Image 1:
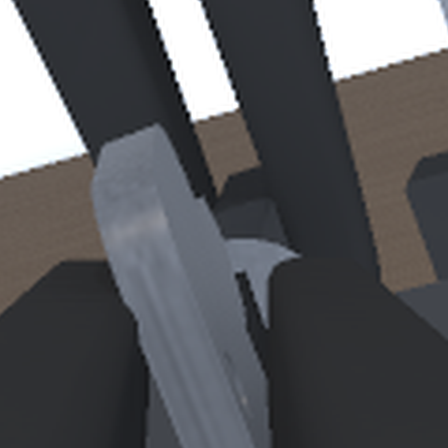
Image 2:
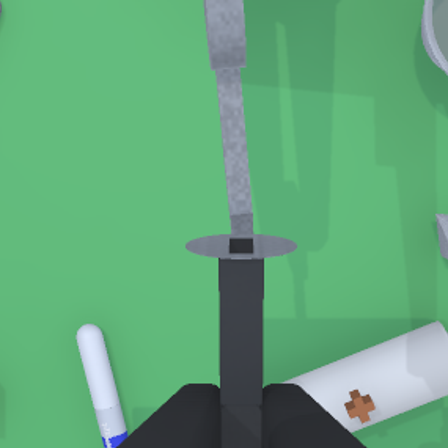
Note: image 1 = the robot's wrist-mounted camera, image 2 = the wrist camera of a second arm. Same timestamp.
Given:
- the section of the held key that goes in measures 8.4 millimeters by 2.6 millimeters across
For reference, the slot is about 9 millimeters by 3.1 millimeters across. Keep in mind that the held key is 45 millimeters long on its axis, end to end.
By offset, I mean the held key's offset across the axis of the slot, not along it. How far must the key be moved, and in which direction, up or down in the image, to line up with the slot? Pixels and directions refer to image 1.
7 mm down
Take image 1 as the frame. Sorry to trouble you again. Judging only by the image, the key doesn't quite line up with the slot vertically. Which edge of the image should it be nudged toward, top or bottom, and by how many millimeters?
Bottom, 7 mm
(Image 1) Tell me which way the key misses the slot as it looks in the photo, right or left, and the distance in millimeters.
Left, 3 millimeters
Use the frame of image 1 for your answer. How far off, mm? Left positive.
3 mm
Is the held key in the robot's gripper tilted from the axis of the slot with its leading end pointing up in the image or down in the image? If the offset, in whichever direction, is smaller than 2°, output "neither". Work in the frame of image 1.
neither
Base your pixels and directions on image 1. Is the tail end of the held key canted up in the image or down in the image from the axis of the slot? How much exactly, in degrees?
up, 1°
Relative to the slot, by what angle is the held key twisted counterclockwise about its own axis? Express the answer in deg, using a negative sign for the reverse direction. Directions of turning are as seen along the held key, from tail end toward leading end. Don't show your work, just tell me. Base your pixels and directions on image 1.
3
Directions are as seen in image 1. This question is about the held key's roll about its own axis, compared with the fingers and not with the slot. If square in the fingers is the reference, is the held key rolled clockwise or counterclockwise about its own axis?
counterclockwise
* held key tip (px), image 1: (207, 247)
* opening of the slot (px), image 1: (245, 331)
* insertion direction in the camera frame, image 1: [0.10, -0.19, 0.98]
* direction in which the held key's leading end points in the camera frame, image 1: [0.01, -0.17, 0.98]
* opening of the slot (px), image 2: (241, 245)
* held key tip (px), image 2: (242, 232)
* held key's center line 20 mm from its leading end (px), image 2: (225, 55)
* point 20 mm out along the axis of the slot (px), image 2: (241, 82)
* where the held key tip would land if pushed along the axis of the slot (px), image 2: (242, 260)
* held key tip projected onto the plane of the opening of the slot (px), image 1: (211, 237)
